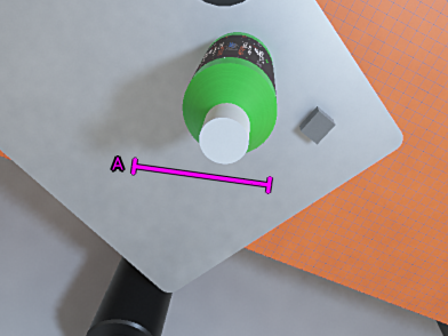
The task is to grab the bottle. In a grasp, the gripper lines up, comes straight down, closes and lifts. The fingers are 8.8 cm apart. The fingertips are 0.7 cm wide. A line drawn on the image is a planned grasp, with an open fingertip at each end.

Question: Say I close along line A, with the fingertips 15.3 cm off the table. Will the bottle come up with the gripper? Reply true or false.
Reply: false
